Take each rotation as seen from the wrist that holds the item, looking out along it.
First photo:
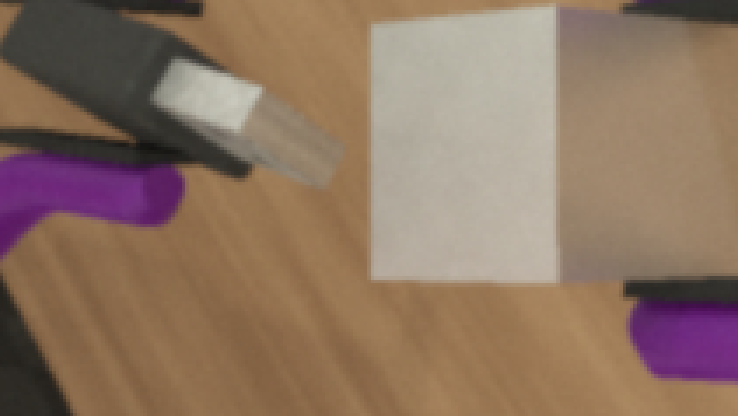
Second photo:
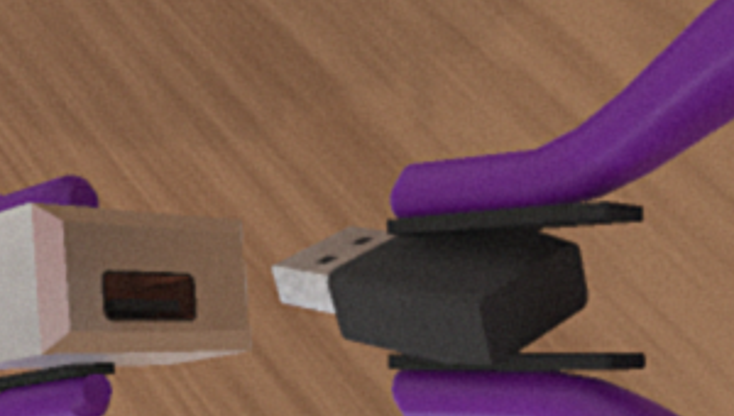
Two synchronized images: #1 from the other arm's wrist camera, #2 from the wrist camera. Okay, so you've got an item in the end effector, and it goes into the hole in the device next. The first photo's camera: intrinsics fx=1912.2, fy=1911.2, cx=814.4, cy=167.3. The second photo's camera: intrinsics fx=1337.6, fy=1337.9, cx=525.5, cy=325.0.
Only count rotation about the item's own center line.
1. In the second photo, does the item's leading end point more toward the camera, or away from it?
Away
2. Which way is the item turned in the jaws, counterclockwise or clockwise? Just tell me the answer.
Counterclockwise
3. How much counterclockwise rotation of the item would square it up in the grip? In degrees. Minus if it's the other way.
-25
